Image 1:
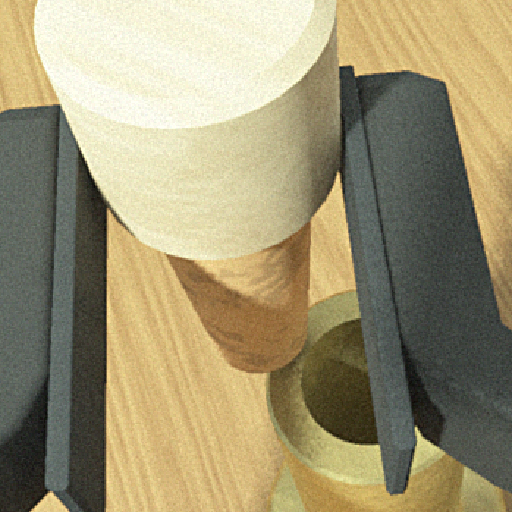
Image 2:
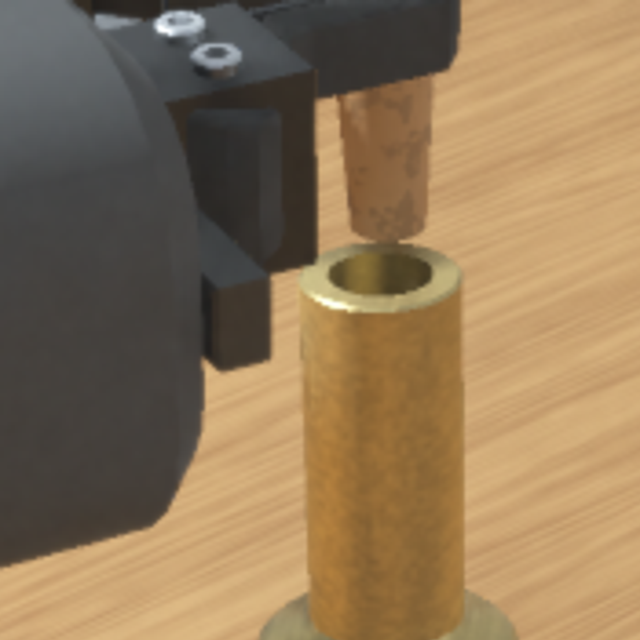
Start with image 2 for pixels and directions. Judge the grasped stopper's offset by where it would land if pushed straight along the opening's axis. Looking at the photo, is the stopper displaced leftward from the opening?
No
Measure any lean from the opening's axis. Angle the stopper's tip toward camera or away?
toward
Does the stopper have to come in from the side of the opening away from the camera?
Yes
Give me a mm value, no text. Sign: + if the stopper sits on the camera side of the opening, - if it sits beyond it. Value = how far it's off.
-10
